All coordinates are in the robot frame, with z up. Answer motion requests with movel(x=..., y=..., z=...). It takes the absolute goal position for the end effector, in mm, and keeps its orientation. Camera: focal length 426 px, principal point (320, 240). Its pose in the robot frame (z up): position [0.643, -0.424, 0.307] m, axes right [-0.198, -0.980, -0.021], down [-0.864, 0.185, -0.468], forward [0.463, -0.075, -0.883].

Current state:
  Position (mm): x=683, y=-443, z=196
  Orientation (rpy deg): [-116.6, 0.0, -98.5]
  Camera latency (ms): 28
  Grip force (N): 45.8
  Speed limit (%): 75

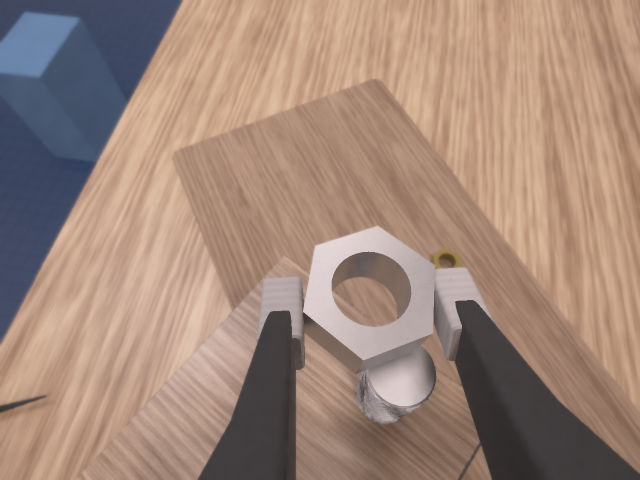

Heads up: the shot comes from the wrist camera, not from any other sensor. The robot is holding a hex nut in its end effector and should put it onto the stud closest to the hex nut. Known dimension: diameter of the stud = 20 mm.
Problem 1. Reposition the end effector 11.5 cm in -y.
movel(x=683, y=-558, z=196)

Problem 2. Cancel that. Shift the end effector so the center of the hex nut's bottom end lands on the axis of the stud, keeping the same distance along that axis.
movel(x=664, y=-450, z=196)

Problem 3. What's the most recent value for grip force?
45.8 N
